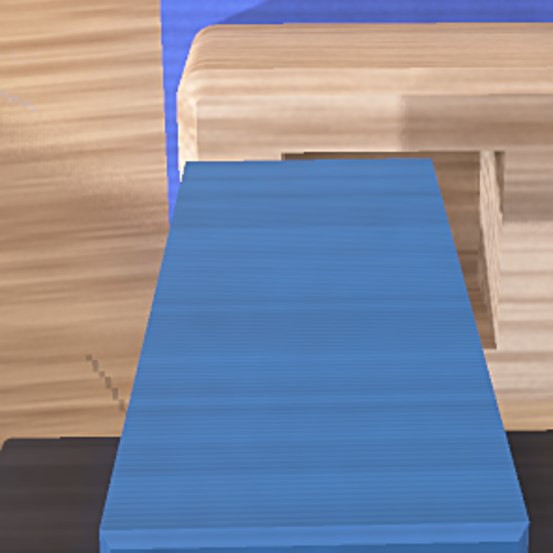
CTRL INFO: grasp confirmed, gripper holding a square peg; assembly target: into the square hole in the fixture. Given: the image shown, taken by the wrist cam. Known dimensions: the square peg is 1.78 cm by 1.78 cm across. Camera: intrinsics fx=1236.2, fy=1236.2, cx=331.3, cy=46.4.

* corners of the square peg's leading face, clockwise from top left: [193, 165], [423, 162], [419, 364], [201, 368]
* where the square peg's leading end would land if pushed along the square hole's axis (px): [309, 205]
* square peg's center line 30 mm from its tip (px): [314, 536]
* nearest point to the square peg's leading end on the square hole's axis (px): [402, 320]
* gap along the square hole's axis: 11.4 mm
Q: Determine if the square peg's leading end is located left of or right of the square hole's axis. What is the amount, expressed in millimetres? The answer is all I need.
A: left, 6.6 mm
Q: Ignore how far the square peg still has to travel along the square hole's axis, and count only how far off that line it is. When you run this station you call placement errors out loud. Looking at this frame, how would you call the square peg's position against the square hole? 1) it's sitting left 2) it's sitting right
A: 1
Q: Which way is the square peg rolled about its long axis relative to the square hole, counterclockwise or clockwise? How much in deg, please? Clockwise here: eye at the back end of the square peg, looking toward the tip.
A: 0°
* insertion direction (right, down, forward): [-0.02, -0.29, 0.96]
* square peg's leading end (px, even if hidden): [309, 267]
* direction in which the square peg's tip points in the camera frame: [-0.02, -0.29, 0.96]
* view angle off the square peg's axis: 27°
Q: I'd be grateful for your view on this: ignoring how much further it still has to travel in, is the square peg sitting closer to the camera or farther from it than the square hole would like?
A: closer
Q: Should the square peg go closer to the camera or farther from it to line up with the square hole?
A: Farther
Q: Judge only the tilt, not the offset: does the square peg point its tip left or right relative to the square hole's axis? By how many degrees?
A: 0°
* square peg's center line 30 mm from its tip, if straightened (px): [311, 535]
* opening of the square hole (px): [392, 253]
